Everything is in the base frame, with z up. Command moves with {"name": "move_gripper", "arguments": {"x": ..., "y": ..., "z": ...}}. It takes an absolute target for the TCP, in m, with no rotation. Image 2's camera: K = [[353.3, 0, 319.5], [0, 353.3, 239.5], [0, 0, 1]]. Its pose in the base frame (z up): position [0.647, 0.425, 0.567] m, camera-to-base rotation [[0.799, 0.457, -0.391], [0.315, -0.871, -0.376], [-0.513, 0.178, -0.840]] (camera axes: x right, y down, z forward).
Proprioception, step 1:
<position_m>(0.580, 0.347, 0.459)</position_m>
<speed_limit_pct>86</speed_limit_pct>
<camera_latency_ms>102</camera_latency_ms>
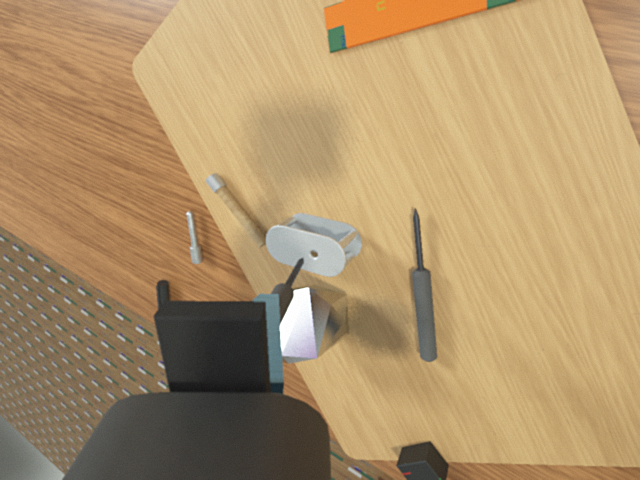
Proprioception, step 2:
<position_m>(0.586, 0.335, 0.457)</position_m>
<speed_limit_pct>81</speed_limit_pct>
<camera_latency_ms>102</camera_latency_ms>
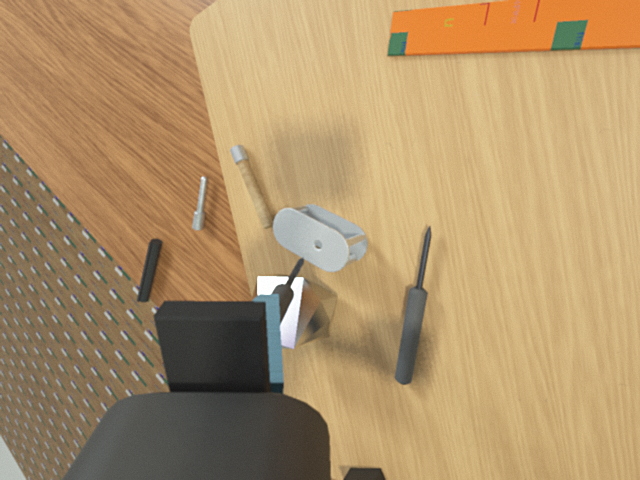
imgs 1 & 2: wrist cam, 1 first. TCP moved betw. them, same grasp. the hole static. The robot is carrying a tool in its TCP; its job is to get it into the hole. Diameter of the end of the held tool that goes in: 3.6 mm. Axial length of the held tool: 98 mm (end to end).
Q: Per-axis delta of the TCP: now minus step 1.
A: (0.006, -0.012, -0.002)

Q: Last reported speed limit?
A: 81%
